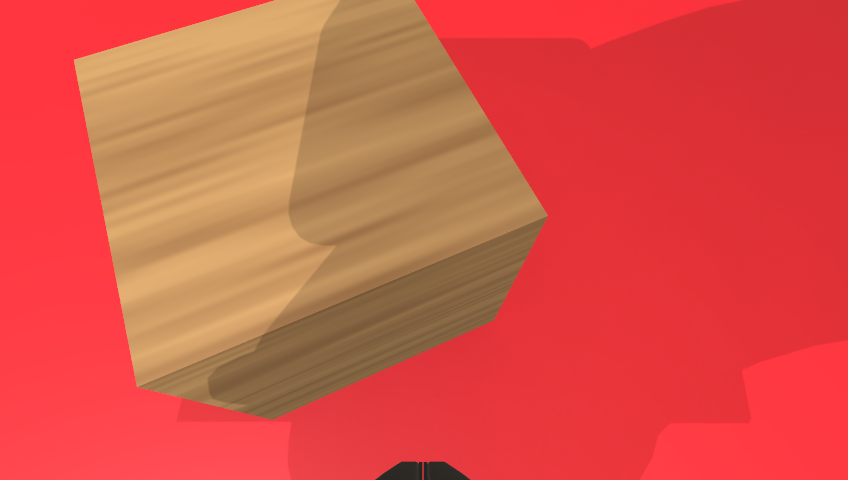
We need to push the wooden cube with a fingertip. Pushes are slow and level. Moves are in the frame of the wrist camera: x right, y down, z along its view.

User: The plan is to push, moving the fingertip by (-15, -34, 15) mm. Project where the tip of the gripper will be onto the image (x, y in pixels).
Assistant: (360, 302)

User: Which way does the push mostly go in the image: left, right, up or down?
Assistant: up

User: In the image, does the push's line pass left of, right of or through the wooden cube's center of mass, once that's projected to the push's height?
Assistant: Through it

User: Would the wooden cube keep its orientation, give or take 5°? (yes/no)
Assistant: yes
